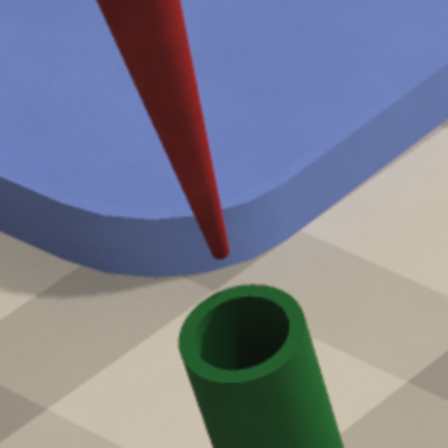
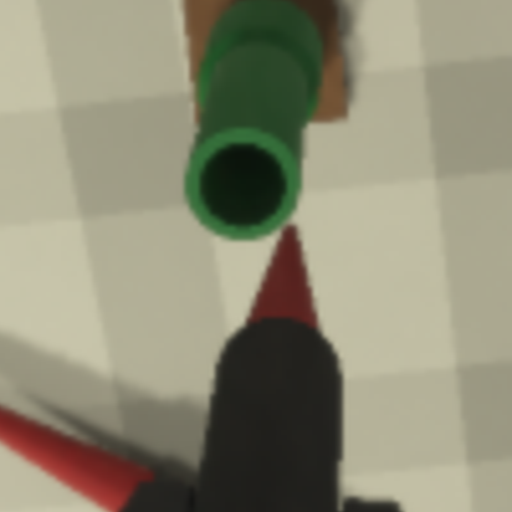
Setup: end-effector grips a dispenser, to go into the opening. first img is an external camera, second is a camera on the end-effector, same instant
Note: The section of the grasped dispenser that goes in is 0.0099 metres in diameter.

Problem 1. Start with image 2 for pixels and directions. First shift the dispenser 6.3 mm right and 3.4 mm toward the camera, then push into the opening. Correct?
Not yet. That move goes the wrong way. Shift the dispenser 6.3 mm left and 3.4 mm toward the camera. Then push it straight in.
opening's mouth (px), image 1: (241, 332)
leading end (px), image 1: (221, 253)
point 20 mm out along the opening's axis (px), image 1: (201, 207)
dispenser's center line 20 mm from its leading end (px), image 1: (179, 124)
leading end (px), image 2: (290, 231)
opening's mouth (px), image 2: (242, 185)
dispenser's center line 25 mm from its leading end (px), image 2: (284, 295)
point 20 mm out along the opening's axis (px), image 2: (235, 231)
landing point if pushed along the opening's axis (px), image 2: (291, 218)
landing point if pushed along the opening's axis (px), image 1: (231, 286)
